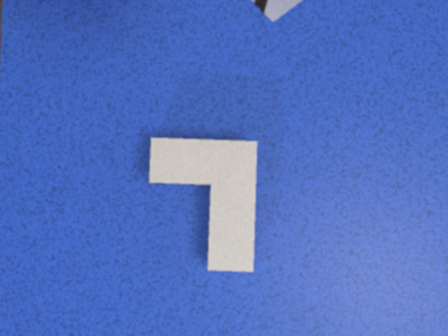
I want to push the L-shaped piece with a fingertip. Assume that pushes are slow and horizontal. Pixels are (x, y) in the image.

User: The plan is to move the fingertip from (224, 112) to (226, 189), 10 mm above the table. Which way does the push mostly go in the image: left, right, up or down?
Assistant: down

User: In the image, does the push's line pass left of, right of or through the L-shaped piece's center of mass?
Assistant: Right of it

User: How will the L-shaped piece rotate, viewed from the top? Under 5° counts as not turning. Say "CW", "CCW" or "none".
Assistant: CW
